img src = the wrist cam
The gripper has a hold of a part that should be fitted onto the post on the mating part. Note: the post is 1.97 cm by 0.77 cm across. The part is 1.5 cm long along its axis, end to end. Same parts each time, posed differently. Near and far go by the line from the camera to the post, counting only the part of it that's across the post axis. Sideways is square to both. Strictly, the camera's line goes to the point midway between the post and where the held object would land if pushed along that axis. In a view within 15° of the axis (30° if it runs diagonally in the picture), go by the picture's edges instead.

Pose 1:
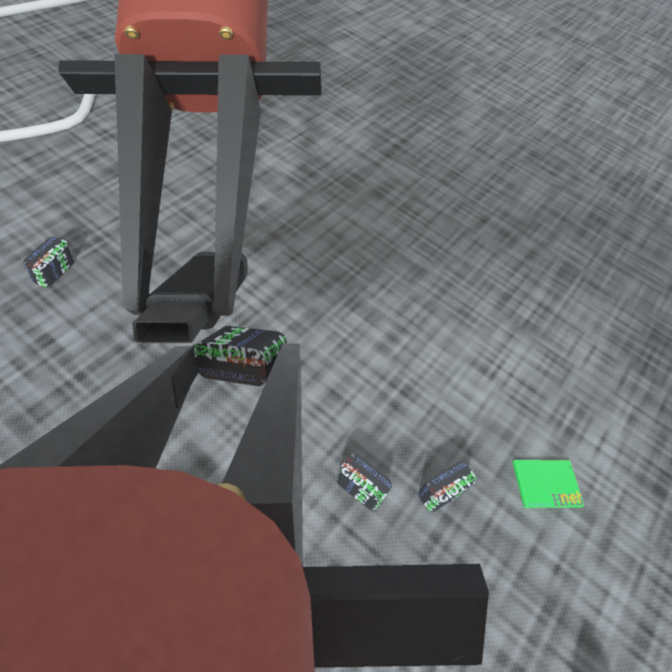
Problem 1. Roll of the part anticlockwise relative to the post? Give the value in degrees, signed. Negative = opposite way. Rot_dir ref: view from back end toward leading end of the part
2

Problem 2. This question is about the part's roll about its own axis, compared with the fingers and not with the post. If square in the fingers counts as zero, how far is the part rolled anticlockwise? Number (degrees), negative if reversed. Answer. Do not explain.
0
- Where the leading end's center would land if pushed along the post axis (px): (256, 339)
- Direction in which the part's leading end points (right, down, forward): [0.35, -0.35, 0.87]

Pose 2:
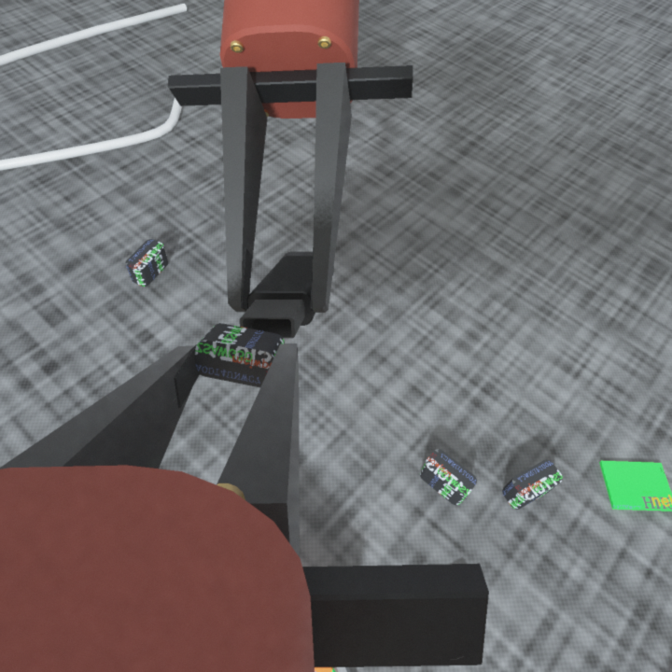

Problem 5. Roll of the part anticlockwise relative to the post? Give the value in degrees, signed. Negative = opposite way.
-11

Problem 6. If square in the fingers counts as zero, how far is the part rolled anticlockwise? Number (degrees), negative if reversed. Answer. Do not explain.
-11
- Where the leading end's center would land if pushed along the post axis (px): (259, 328)
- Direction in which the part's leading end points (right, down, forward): [0.11, -0.36, 0.93]

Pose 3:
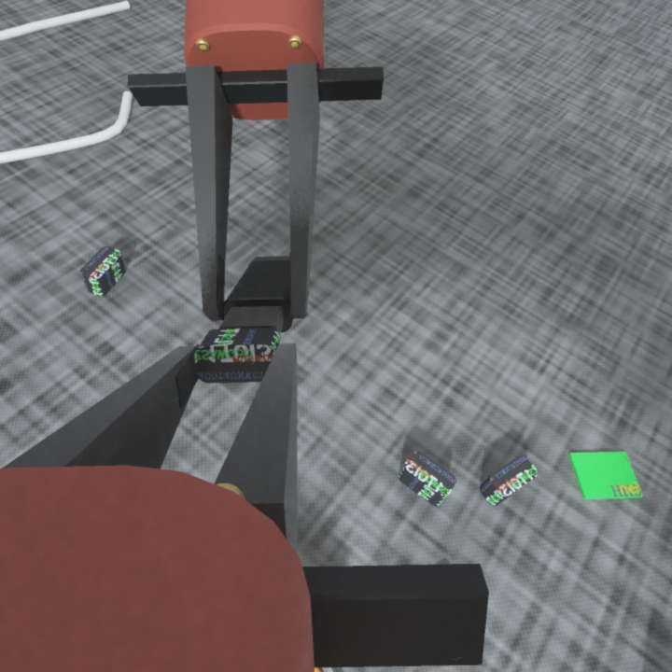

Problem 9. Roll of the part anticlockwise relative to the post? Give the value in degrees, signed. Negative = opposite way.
0

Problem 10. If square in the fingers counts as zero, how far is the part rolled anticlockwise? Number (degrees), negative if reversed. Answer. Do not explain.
0
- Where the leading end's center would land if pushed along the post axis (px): (248, 336)
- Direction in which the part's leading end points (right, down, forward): [0.00, -0.35, 0.94]

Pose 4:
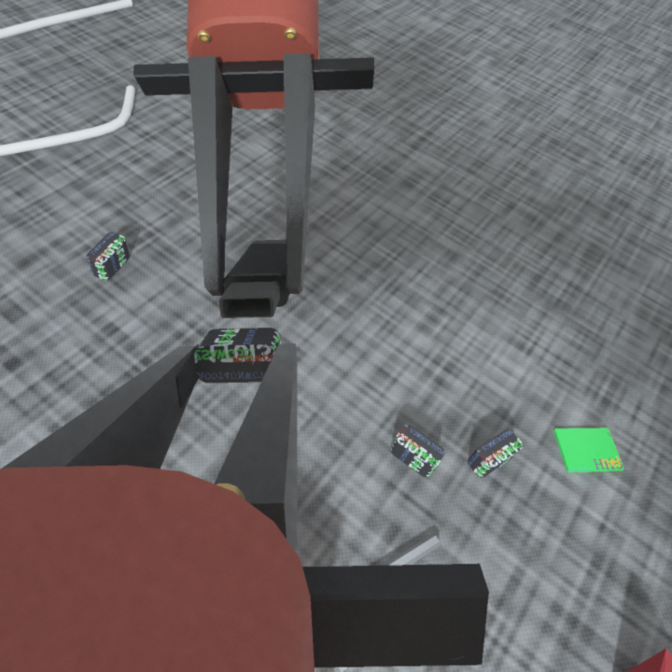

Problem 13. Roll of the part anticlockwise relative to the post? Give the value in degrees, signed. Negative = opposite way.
0

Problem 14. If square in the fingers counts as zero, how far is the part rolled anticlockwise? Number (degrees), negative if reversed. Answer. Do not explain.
0
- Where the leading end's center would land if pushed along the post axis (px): (254, 321)
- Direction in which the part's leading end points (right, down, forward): [0.00, -0.35, 0.94]
